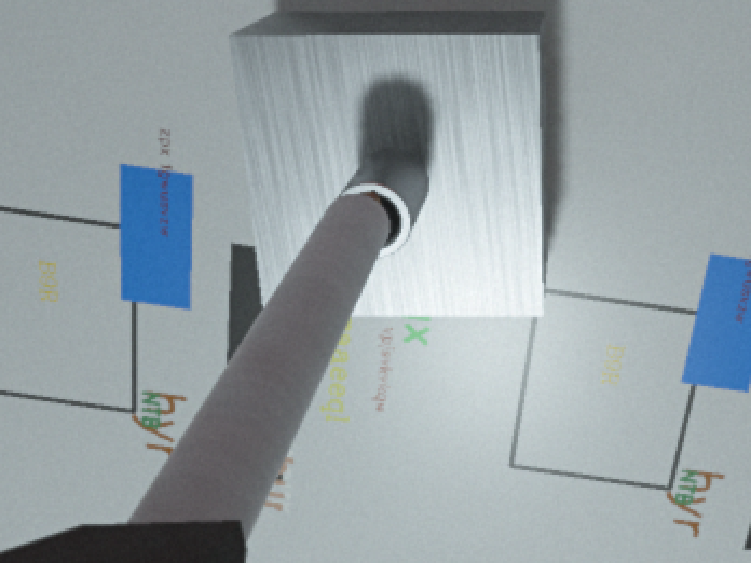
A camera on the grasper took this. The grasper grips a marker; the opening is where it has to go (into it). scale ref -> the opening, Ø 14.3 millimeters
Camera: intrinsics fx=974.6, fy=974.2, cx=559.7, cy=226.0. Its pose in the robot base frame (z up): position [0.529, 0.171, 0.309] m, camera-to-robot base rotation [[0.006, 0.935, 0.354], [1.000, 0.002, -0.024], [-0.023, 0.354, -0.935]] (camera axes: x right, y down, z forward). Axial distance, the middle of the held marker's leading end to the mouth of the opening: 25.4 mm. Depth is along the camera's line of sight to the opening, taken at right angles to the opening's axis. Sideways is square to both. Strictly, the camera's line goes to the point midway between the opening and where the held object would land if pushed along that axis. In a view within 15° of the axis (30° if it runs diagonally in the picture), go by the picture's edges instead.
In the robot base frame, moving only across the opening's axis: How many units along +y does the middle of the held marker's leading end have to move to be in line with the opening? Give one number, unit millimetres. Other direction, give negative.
-7.2
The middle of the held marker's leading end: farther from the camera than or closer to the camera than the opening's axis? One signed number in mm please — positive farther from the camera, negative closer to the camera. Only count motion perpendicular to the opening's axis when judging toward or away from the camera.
-17.7
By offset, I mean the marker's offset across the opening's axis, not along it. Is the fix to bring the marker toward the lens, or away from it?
Away from the lens, 17.7 mm.
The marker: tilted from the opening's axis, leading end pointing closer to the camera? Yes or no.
Yes
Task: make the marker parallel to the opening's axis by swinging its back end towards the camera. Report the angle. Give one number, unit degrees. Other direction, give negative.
3
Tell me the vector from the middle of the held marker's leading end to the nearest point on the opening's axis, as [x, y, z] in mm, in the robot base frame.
[16.4, -7.2, 0.0]
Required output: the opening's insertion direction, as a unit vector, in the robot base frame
[0.00, 0.00, -1.00]
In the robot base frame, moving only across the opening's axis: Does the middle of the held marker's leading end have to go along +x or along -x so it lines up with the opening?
+x
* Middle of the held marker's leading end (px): [374, 192]
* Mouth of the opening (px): [371, 221]
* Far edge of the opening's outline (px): [357, 242]
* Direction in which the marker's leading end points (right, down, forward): [0.03, -0.40, 0.91]
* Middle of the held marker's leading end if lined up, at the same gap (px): [348, 259]
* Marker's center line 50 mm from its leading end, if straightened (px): [318, 282]
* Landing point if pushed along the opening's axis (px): [394, 160]
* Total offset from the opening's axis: 17.9 mm
